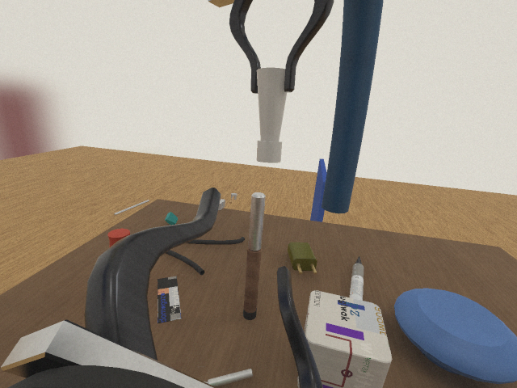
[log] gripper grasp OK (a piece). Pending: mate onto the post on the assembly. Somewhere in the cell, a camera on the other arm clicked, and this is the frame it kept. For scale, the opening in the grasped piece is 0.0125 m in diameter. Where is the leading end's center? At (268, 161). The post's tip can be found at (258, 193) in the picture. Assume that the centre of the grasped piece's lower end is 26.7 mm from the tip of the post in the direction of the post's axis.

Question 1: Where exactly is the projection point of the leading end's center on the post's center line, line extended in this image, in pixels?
(260, 163)

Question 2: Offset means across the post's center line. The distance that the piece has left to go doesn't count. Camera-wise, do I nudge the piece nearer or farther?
nearer

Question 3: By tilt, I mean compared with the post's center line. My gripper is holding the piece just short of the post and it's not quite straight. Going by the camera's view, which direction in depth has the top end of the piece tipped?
Away from the camera

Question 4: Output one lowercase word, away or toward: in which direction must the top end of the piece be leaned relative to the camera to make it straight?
toward

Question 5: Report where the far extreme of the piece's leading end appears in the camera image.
(268, 159)

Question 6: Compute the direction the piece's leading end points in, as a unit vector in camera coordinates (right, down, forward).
[-0.05, 0.96, 0.26]

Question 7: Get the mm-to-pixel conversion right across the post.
1.1

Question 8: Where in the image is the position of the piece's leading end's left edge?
(256, 160)

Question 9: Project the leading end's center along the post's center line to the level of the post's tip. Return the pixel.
(266, 189)

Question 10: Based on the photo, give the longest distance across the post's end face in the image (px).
10 px

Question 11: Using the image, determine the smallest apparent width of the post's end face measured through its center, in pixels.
3 px

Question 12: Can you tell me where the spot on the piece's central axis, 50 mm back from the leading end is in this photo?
(271, 100)
